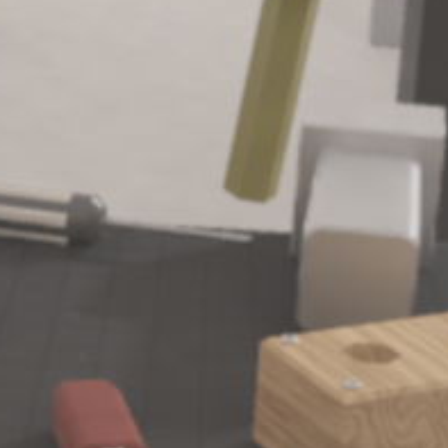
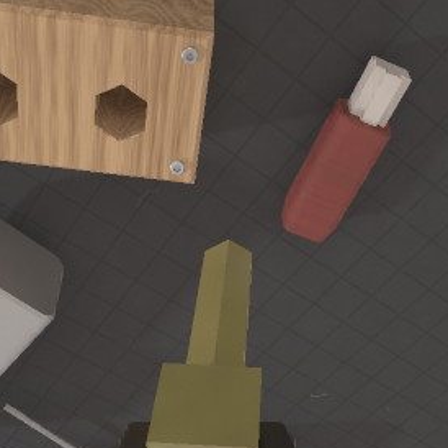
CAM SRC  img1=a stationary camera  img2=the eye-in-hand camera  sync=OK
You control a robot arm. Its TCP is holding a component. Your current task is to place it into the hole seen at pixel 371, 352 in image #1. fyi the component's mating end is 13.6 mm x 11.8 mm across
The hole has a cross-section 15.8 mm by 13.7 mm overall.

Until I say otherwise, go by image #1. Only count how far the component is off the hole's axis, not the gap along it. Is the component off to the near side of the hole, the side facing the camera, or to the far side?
near
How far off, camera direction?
4 mm too close to the camera.
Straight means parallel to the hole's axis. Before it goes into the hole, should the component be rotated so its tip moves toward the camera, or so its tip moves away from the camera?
It should be rotated so its tip moves toward the camera.
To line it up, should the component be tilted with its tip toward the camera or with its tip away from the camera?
Tilt it 2° with its tip toward the camera.
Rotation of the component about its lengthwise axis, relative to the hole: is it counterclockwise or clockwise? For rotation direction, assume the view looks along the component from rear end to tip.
Counterclockwise
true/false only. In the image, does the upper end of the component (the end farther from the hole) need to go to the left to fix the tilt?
true
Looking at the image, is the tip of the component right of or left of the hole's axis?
Left
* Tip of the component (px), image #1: (249, 193)
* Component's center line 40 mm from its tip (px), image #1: (282, 40)
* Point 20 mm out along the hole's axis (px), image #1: (378, 279)
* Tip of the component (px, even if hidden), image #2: (228, 263)
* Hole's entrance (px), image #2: (120, 114)
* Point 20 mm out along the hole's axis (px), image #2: (114, 151)
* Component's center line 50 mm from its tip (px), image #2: (214, 383)
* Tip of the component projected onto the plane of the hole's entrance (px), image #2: (225, 178)
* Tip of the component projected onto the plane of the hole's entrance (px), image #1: (238, 346)
